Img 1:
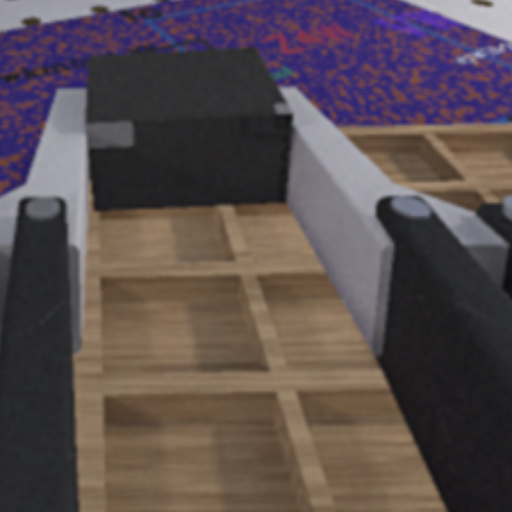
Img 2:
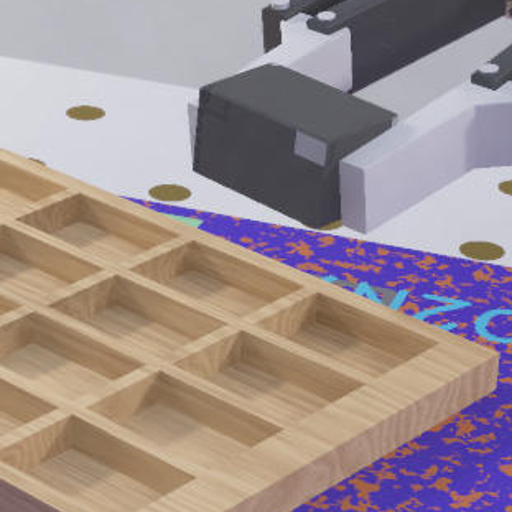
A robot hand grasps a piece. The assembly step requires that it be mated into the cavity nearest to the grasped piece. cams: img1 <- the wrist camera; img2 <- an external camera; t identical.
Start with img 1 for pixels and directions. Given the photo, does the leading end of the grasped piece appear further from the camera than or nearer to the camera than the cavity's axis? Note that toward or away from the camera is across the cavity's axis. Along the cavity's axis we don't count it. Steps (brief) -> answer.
Img 1: leading end at (180, 166), cavity at (177, 320)
Img 2: leading end at (288, 186), cavity at (267, 374)
Let g be the gap along the axis, d the offset away from img 1's camera, and s the offset to the right in img 1
s ≈ -1.2 mm
In img 1 it looks 29.0 mm out along the axis: 0.61 g + 0.79 d = 29.0
In img 2 it looks 44.3 mm out along the axis: 0.88 g - 0.31 d + 0.37 s = 44.3
Solving: g = 50.1 mm, d = -2.0 mm
Answer: nearer
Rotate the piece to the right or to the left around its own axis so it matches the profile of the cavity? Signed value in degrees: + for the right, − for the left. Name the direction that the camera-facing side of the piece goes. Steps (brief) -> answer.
Across its leading end, its midline runs from (97, 170) to (264, 162)
Matched to the cavity, that would run from (97, 171) to (264, 161)
So it's rolled about 1° to the left
Answer: 1
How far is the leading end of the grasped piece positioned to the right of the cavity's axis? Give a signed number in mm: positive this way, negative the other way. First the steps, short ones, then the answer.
Leading end at (180, 166), cavity at (177, 320)
Gap along the axis ≈ 50.4 mm
Pushed straight in, it lands at (172, 326)
Its miss has a component of 4.7 px to the left
Scale that way ≈ 3.97 px/mm
Offset = 4.7 / 3.97 = 1.2 mm
Answer: -1.2
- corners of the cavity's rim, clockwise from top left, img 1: (100, 277), (240, 274), (270, 371), (102, 375)
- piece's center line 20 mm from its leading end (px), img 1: (179, 89)
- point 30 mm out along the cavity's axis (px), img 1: (182, 230)
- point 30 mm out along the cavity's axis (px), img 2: (274, 264)
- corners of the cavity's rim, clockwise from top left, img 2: (171, 364), (241, 329), (365, 384), (296, 422)
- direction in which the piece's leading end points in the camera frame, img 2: [-0.06, 0.88, 0.47]
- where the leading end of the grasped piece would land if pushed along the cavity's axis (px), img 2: (277, 374)
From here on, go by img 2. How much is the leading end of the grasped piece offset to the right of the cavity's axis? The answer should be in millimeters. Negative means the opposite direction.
2.3
